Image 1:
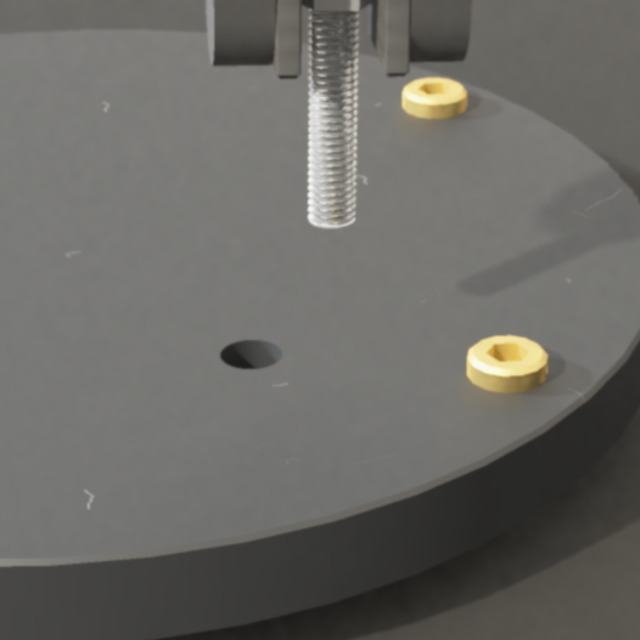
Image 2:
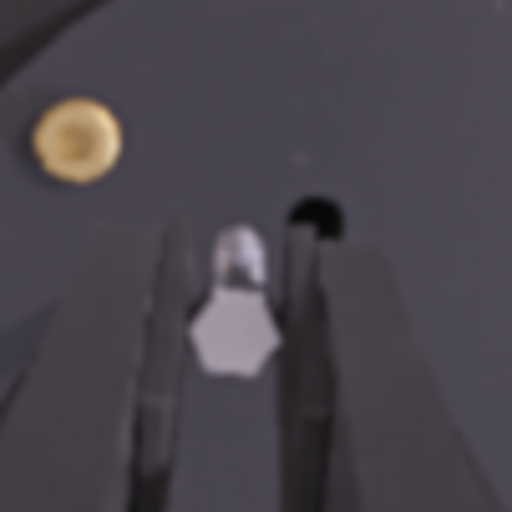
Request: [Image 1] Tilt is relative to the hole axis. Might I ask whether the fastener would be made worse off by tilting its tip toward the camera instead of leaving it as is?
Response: Yes
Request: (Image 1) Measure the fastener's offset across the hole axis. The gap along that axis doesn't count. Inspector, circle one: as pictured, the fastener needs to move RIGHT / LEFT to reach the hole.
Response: Left
